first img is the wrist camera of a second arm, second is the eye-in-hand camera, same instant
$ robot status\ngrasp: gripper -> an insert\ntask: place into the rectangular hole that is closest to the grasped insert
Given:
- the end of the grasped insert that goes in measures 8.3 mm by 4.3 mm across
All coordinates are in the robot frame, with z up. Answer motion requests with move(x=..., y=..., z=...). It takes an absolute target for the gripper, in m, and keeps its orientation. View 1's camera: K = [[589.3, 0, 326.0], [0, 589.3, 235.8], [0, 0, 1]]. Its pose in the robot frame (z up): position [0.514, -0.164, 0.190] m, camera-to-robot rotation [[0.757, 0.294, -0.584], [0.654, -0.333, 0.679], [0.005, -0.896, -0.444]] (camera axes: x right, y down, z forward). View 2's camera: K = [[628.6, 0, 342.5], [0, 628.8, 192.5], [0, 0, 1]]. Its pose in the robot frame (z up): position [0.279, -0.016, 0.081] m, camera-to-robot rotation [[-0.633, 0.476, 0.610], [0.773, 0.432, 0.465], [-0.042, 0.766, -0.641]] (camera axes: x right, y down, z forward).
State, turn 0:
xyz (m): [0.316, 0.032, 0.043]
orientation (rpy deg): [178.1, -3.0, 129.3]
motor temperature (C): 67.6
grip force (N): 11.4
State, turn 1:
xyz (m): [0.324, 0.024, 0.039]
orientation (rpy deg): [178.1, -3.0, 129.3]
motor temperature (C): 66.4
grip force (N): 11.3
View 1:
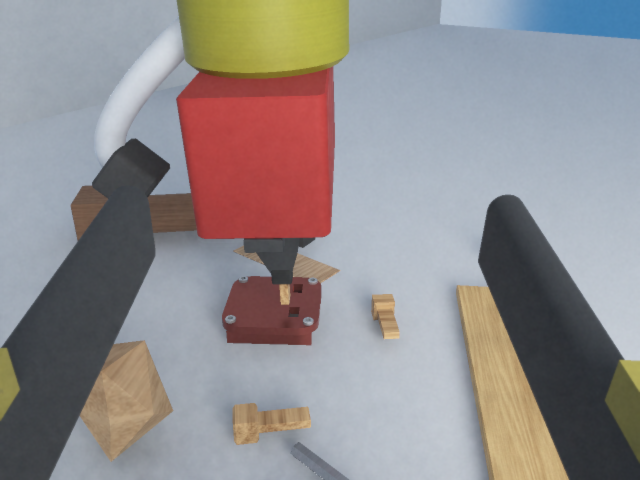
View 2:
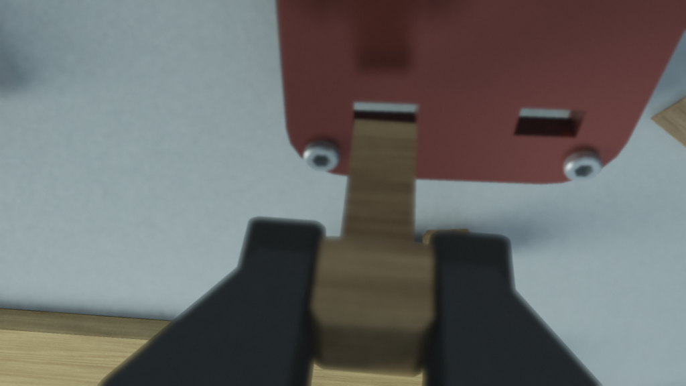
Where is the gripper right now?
[0.324, 0.024, 0.039]
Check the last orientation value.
[178.1, -3.0, 129.3]
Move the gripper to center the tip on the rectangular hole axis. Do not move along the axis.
move(x=0.327, y=0.027, z=0.039)
